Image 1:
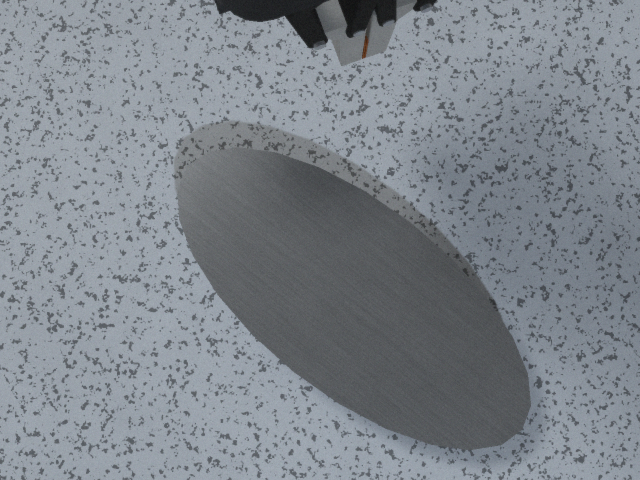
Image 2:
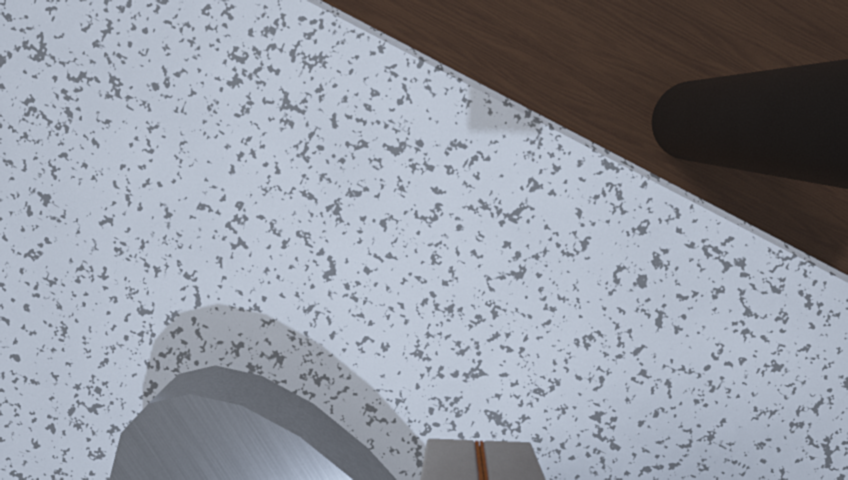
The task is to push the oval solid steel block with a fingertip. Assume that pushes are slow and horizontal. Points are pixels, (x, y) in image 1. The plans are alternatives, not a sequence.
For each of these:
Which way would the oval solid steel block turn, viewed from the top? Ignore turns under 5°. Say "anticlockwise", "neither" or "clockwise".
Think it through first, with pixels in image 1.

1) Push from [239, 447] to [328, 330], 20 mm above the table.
Center of mass: [351, 297]
Looking along the push, its line passes 1 mm right of the center of mass.
That leaves almost no lever to turn it.
Answer: neither

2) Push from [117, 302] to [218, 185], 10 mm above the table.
Center of mass: [351, 297]
Looking along the push, its line passes 85 mm left of the center of mass.
Pushing on the left turns it clockwise.
Answer: clockwise

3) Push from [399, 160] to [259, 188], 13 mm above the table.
Center of mass: [351, 297]
Looking along the push, its line passes 61 mm right of the center of mass.
Pushing on the right turns it counterclockwise.
Answer: anticlockwise
